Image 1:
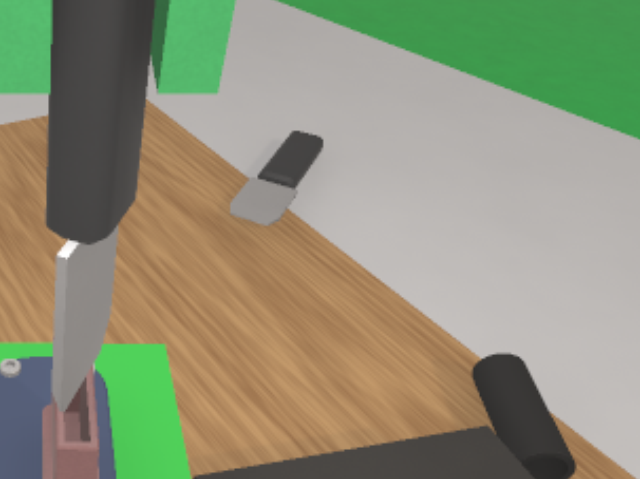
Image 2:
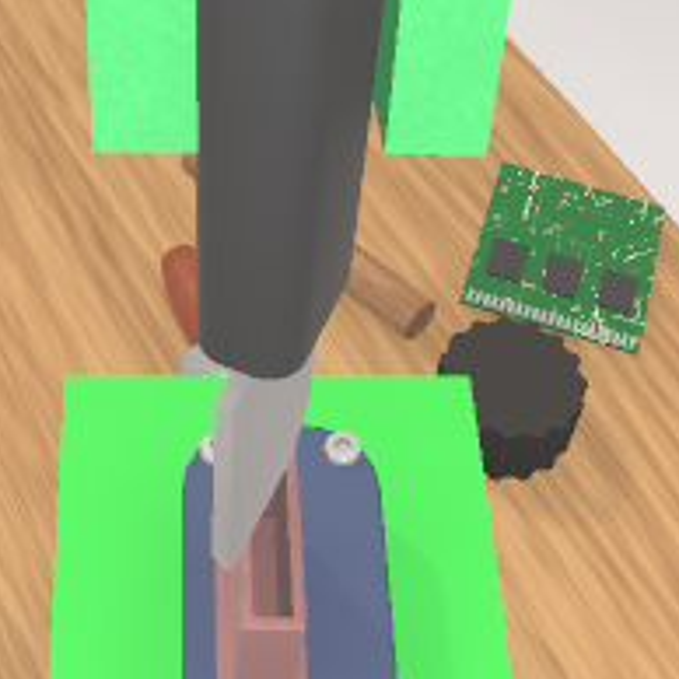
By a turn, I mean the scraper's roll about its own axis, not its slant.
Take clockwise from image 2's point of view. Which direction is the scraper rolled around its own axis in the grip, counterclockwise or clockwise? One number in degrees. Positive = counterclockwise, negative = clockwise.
-25.3

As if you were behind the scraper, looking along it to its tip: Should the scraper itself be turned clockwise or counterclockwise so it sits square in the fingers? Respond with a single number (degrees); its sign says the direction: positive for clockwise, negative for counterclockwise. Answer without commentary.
-25.3
